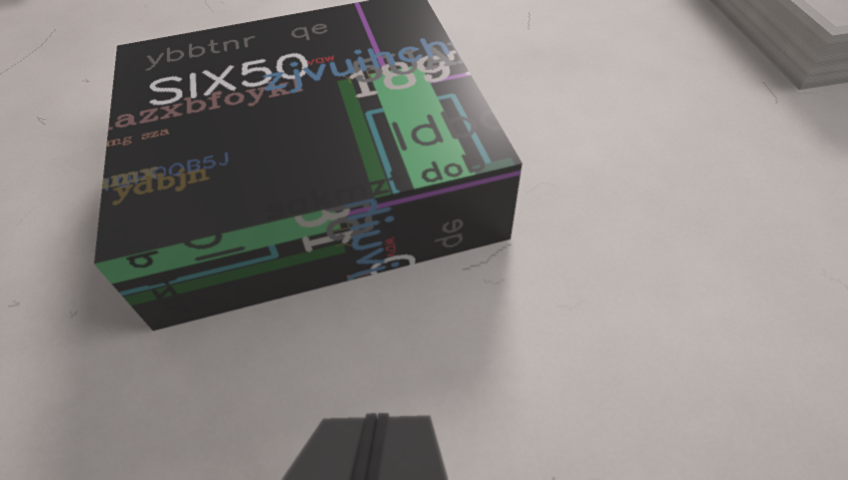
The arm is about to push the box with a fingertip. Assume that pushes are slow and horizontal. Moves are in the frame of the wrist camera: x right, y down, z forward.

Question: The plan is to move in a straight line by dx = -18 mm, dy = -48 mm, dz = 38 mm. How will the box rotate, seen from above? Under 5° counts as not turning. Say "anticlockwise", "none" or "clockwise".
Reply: none

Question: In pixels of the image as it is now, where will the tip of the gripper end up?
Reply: (317, 188)

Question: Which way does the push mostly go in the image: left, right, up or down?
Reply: up

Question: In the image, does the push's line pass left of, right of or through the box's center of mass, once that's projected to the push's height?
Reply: Through it

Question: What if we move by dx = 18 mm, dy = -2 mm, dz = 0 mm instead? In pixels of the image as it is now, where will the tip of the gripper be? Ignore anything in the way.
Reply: (484, 436)

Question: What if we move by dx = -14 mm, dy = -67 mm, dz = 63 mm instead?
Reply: (348, 127)
